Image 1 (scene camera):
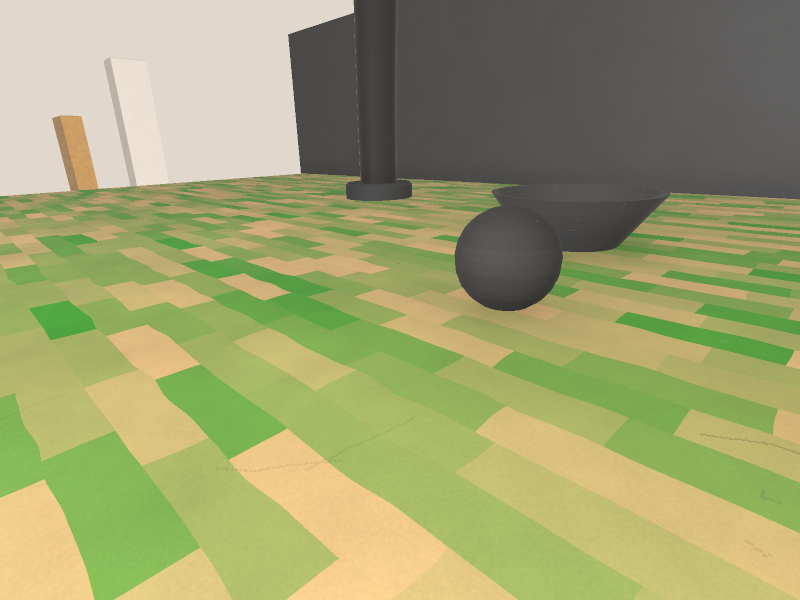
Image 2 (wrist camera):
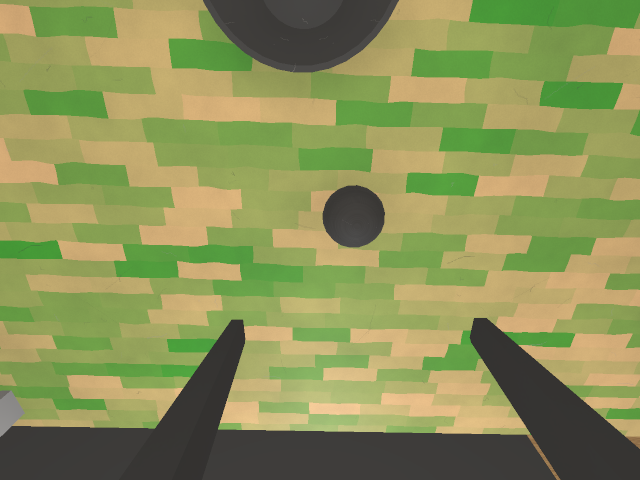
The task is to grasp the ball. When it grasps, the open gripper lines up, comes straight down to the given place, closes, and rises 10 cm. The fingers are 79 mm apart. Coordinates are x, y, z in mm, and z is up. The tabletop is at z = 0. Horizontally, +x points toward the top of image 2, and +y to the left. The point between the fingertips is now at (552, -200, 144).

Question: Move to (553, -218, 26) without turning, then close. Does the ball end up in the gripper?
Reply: Yes
